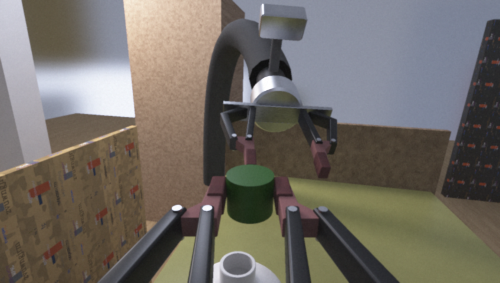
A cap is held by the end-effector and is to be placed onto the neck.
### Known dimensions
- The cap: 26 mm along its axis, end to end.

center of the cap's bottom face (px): [249, 209]
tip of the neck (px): [237, 263]
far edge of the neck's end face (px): [238, 251]
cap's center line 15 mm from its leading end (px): [250, 189]
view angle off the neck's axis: 48°
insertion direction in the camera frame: [-0.03, 0.96, 0.29]

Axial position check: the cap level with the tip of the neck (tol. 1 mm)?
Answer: no
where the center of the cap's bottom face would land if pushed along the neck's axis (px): [248, 260]
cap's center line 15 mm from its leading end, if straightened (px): [250, 189]

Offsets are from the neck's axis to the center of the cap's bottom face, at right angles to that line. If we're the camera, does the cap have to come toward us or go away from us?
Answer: toward us

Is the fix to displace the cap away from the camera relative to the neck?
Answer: No

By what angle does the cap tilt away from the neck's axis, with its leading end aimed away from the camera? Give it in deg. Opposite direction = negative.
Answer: 3

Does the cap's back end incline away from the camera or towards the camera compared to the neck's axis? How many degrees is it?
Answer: 3° towards

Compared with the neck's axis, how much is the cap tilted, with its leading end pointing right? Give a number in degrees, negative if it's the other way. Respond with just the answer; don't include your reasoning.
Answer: 2
